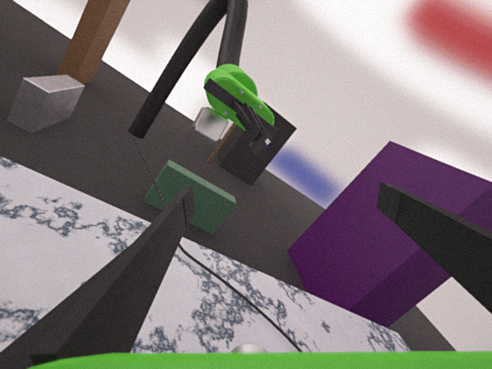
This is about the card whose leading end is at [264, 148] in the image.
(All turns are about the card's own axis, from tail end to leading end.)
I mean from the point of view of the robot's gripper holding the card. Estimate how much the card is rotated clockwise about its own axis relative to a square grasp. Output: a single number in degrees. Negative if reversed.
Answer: -6
